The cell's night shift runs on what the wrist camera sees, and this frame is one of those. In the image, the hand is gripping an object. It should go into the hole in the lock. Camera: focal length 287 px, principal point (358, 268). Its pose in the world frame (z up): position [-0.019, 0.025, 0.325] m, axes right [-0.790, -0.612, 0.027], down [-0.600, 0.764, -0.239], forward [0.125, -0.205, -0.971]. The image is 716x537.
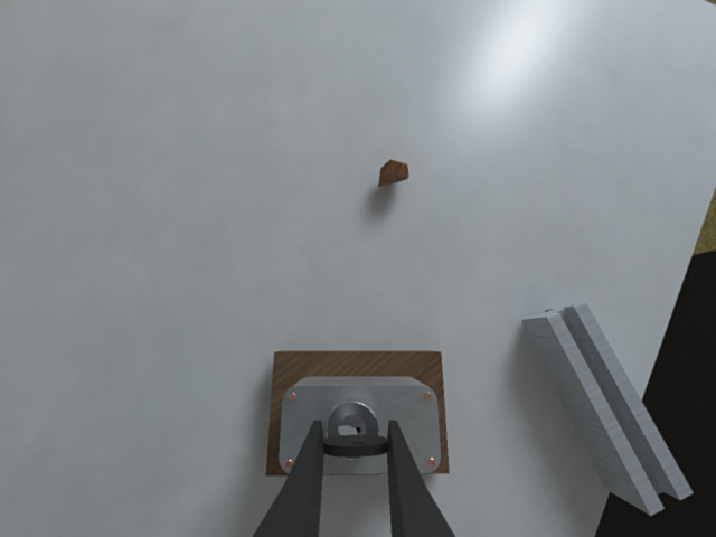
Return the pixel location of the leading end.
(345, 428)
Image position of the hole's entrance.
(352, 430)
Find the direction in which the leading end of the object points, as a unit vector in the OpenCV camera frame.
[-0.12, 0.37, 0.92]
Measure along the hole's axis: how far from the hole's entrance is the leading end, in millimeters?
6.6 mm
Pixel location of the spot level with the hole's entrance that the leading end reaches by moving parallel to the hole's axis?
(345, 424)
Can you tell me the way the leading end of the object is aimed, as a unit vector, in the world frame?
[-0.01, 0.17, -0.99]
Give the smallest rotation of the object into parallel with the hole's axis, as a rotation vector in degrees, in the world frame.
[-10, -1, 0]
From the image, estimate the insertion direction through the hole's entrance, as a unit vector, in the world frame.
[0.00, 0.00, -1.00]
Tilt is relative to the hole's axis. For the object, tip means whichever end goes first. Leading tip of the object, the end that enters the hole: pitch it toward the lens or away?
Toward the lens
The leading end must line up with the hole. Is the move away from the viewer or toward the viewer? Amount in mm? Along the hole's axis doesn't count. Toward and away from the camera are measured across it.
Away, 2.8 mm
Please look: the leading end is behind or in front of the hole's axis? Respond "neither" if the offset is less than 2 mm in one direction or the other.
In front
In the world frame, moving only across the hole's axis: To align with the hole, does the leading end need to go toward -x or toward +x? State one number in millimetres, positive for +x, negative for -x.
-4.3
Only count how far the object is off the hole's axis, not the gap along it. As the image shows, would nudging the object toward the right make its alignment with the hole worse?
No
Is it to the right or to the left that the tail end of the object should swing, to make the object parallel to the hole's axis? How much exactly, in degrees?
Left, 5.4°
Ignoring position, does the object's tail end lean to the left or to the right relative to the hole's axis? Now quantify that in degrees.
Right, 5.4°
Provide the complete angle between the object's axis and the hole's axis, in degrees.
9.8°
